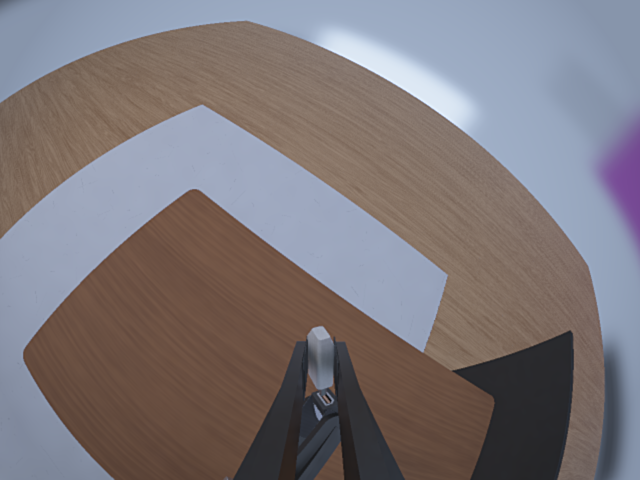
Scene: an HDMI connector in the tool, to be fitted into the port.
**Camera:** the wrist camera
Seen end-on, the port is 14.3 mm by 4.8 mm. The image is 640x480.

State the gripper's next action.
Swing the HDMI connector's back end 7 deg left and 17 deg away from the camera, pivoting on its tip. Shift the HDMI connector 0.0024 m right and 0.0058 m away from the camera. Then guide it straight in.
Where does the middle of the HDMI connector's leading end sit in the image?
(320, 387)
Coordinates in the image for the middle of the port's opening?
(325, 397)
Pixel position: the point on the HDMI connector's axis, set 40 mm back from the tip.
(320, 342)
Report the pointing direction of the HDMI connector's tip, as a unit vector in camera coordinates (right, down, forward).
[-0.01, 0.94, 0.33]
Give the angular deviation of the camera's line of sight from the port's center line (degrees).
53 deg
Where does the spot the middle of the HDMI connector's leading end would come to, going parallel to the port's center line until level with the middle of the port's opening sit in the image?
(323, 403)
